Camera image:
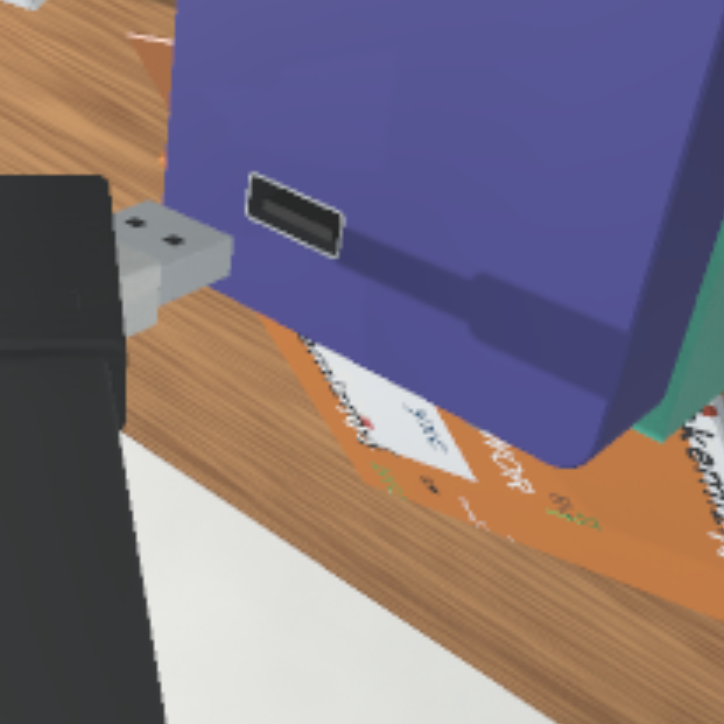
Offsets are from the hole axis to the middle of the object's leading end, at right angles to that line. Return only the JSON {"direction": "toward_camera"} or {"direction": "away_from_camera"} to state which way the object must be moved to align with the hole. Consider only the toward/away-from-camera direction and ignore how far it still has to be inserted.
{"direction": "toward_camera"}
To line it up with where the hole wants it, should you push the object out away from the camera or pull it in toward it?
Pull in
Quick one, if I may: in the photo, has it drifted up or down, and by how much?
Up, 3 mm
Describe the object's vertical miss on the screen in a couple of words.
Too far up
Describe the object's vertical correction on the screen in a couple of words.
Move it down
